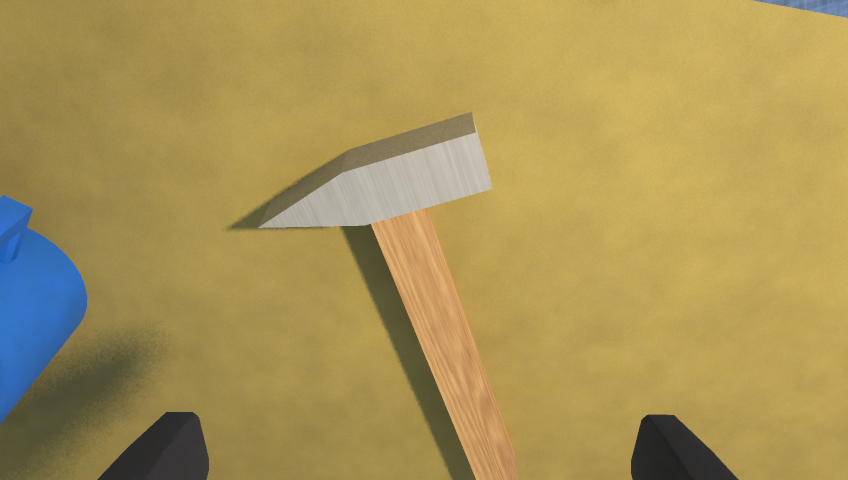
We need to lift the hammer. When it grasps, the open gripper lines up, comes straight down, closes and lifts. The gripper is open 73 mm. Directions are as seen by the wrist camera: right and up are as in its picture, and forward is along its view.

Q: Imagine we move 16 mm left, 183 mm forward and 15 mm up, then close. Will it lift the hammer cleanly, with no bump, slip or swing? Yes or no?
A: Yes

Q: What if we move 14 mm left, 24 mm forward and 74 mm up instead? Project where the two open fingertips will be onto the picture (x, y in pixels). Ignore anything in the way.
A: [177, 44] and [528, 46]

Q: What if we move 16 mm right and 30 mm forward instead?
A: [325, 393] and [660, 395]

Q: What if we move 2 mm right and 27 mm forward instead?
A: [260, 396] and [602, 398]

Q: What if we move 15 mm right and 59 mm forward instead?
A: [338, 365] and [613, 367]
